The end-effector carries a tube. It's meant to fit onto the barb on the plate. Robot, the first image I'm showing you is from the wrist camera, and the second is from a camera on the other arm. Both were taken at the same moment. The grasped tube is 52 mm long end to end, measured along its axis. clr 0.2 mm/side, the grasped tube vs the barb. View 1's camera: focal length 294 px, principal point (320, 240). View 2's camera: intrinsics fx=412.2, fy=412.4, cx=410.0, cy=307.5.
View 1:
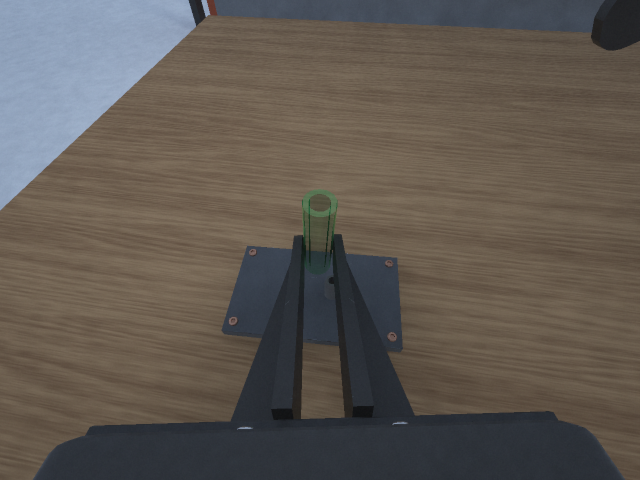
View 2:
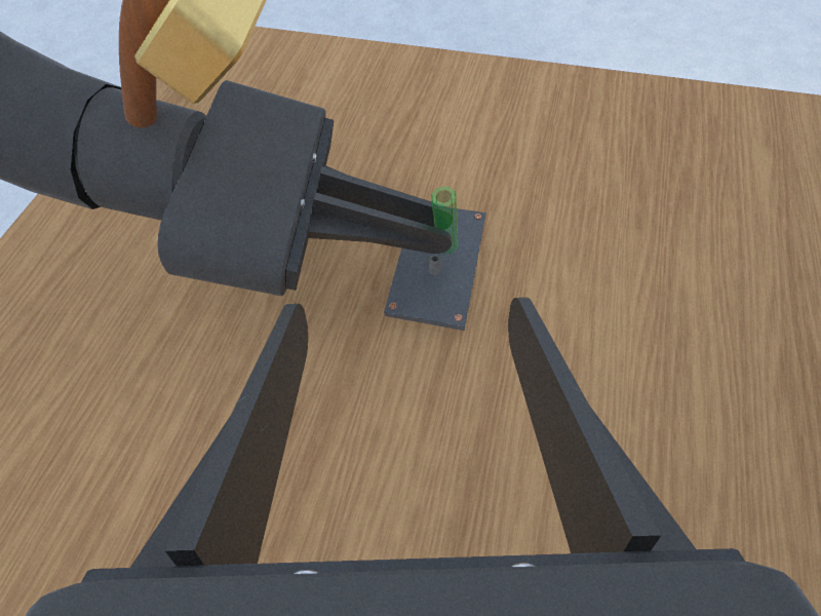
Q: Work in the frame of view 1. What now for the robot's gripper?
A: Tilt the tube's top 2 degrees left and 4 degrees away from the camera, pivoting on its lower end. Move the tube 8.1 mm right and 8.0 mm towards the camera. Then guide it straight on.
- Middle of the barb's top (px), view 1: (332, 280)
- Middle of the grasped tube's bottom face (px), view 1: (317, 263)
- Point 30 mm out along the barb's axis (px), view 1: (333, 249)
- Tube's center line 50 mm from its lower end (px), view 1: (319, 205)
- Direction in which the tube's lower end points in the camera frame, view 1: [-0.03, 0.53, 0.85]
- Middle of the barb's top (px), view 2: (434, 258)
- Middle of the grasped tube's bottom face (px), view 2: (447, 245)
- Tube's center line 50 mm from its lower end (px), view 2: (443, 198)
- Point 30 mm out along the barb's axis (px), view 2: (434, 232)
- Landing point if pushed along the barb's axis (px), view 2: (447, 249)
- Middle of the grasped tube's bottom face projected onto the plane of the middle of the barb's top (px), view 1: (317, 267)
